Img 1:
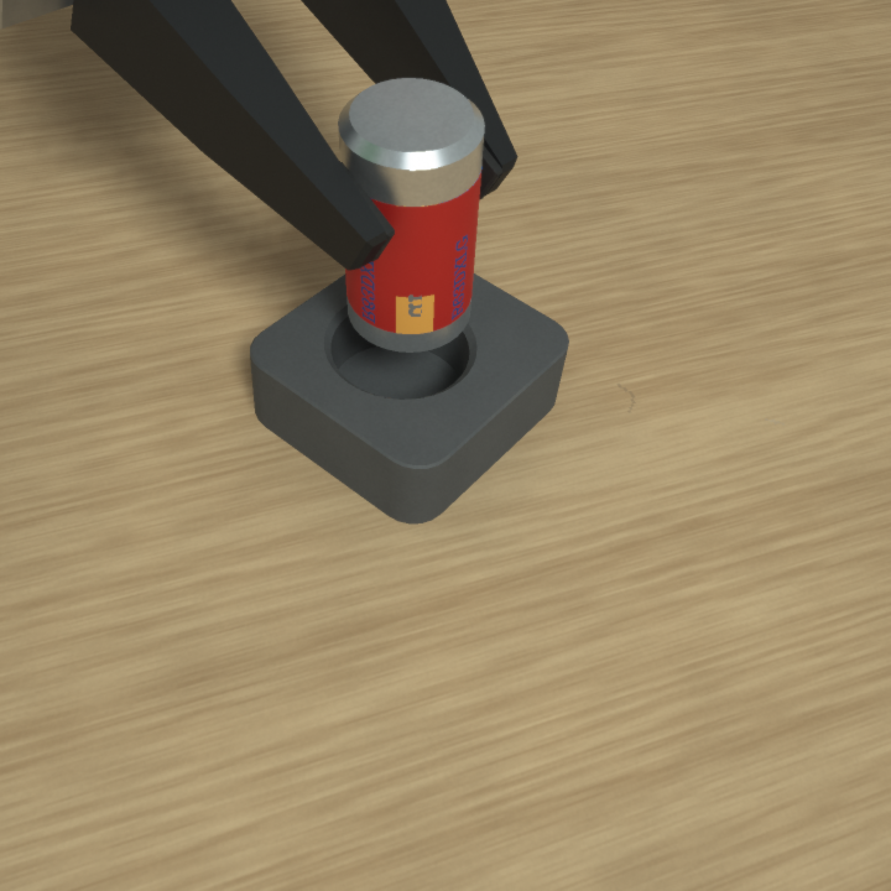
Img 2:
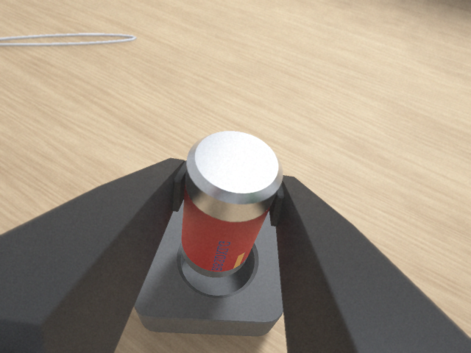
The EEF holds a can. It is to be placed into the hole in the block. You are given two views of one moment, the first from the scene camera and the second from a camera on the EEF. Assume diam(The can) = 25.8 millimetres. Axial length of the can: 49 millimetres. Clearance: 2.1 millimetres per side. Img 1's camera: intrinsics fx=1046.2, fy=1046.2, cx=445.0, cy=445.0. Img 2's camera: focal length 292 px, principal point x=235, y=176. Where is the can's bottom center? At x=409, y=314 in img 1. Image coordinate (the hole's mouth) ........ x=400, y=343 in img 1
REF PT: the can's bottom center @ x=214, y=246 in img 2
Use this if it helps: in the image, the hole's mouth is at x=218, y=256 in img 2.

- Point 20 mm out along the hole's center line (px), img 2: x=222, y=230
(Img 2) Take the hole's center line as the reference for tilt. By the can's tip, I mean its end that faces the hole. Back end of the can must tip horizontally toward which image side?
Left
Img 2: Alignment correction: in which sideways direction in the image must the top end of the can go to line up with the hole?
Left
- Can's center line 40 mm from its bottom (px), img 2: x=231, y=180
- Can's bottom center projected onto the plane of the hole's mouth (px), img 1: x=407, y=339
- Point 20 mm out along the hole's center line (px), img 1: x=405, y=271
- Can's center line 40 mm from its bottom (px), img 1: x=411, y=156
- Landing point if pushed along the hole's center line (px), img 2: x=213, y=255
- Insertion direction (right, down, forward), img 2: [-0.11, 0.65, 0.75]
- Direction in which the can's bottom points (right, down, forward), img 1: [-0.04, 0.61, 0.79]
